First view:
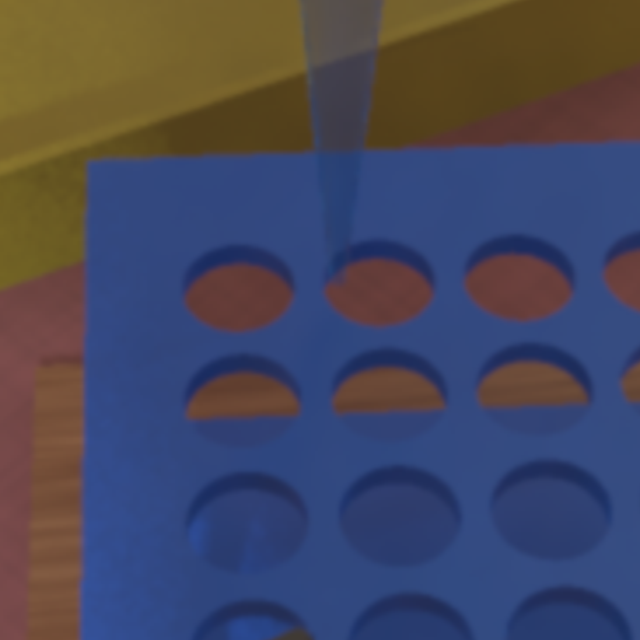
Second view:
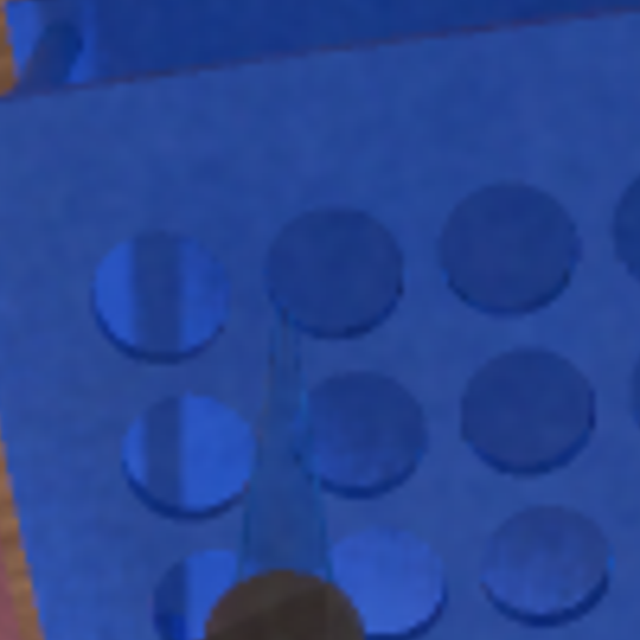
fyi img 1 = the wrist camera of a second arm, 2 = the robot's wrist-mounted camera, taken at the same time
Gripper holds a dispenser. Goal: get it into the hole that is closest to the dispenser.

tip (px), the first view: (337, 279)
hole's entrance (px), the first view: (379, 282)
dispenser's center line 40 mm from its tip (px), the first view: (340, 42)
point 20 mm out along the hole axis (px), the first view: (384, 157)
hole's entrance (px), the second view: (334, 274)
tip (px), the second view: (284, 316)
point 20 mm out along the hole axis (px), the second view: (336, 344)
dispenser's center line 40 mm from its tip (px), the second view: (284, 543)
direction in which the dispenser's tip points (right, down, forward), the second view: [-0.04, -0.55, 0.84]
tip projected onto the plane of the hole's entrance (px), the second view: (284, 304)
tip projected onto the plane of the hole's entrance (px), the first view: (337, 299)
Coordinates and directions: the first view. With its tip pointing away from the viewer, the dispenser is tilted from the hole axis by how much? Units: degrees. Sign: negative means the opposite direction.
+8
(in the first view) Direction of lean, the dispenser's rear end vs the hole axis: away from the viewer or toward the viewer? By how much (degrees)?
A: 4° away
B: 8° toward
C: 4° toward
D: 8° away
B
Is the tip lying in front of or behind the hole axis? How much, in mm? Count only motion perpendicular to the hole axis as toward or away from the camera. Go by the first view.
in front, 2.7 mm
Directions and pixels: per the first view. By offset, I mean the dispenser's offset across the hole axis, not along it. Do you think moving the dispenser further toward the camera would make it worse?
Yes
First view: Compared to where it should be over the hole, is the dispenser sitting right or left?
left
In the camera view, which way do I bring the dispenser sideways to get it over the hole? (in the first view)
To the right
